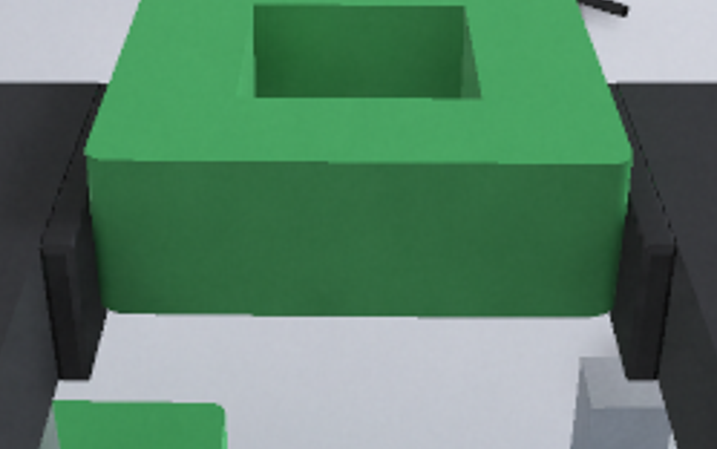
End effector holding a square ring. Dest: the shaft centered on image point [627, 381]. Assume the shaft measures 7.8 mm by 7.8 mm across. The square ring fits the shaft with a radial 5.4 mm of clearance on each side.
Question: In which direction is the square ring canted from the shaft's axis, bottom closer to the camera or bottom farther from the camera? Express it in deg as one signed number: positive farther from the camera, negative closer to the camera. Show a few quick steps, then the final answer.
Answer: If it were straight, the square ring would be seen about 60° from end-on
It's seen about 60° from end-on
Its top leans 60 - 60 = 0°
Final answer: 0

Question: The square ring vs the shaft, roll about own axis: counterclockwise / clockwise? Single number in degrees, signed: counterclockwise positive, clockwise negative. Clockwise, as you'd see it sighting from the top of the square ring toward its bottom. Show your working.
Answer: Across its bottom, its midline runs from (132, 187) to (582, 190)
Matched to the shaft, that would run from (132, 187) to (582, 190)
So it's rolled about 0°
Final answer: 0
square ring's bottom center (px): (357, 188)
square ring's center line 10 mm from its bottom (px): (358, 83)
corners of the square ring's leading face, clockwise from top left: (160, 89), (554, 93), (617, 319), (97, 315)
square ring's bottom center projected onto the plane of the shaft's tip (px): (357, 373)
